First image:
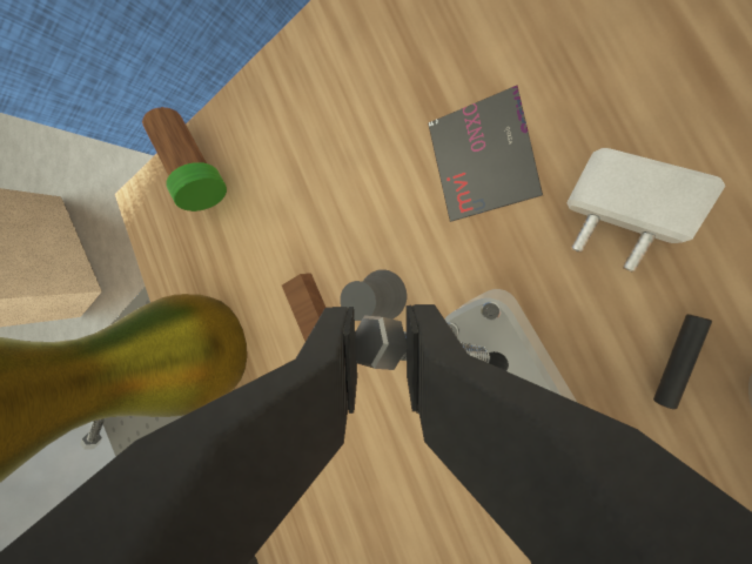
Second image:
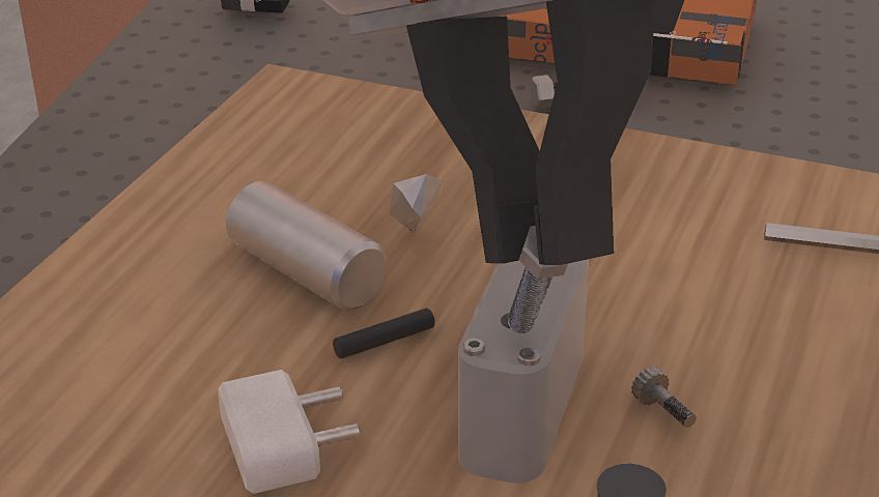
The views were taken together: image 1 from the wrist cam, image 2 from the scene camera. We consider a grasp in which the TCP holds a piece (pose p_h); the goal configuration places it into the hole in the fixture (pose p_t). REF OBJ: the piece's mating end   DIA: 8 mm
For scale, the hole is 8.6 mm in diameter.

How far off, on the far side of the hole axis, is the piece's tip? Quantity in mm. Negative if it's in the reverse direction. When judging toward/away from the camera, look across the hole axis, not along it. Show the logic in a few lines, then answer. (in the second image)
The second image: tip at (520, 321), hole at (514, 320)
The first image: tip at (479, 357), hole at (495, 363)
Let g be the gap along the axis, d the offset away from the second image's camera, and s the offset to the right in the second image
s ≈ 1.7 mm
In the second image it looks -0.2 mm out along the axis: 0.81 g + 0.59 d = -0.2
In the first image it looks -5.3 mm across the axis (right is positive): 0.85 d - 0.53 s = -5.3
Solving: g = 3.5 mm, d = -5.2 mm
So: -5.2
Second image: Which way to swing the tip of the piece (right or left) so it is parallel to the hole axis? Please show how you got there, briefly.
Tip at (520, 321)
30 mm back along its center line: (536, 277)
If it were straight, that would be at (523, 235)
The difference has a component of 14.7 px right
At about 3.61 px/mm, that's 14.7 / 3.61 = 4.1 mm
Its tail end leans asin(4.1 / 30) = 8° that way, so its tip points left
So: right
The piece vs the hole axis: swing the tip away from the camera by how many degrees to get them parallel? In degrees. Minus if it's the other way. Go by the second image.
-29
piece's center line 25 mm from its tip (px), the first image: (432, 350)
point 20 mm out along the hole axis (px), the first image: (489, 382)
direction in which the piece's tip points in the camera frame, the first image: [0.75, 0.22, 0.62]
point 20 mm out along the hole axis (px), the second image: (516, 265)
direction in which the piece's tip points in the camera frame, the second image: [-0.10, 0.45, 0.89]
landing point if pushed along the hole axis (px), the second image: (520, 331)
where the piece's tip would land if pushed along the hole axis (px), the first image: (481, 354)
